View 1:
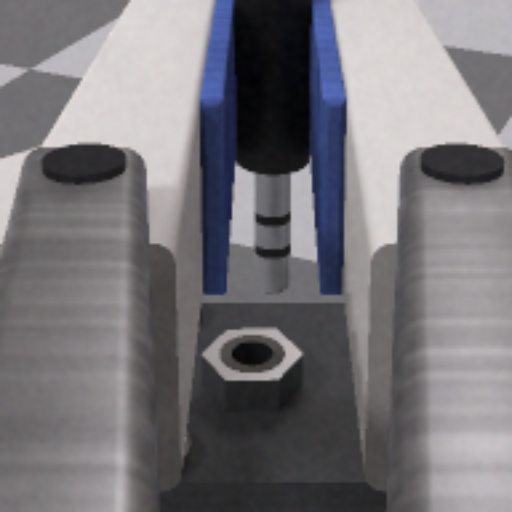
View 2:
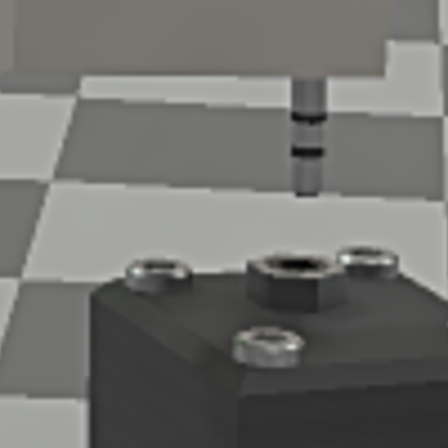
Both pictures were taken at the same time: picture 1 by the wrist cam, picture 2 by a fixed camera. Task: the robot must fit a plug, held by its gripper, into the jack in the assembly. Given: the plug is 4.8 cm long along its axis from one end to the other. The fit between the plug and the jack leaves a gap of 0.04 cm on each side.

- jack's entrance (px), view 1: (252, 353)
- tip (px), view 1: (272, 287)
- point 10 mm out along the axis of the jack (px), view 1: (251, 267)
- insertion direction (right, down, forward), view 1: [0.00, 0.93, 0.38]
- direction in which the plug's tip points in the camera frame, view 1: [0.00, 0.93, 0.38]
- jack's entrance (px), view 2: (297, 265)
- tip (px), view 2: (306, 195)
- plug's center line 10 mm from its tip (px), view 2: (309, 97)
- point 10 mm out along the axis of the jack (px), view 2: (300, 169)
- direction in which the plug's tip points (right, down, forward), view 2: [-0.08, 0.93, 0.37]
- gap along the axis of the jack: 7.8 mm
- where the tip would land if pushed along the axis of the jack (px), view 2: (304, 270)
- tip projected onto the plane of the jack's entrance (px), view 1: (272, 354)
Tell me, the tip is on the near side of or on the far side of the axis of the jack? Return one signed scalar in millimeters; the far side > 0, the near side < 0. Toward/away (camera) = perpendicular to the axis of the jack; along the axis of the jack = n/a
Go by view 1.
-0.1
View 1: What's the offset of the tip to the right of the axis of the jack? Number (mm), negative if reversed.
2.1
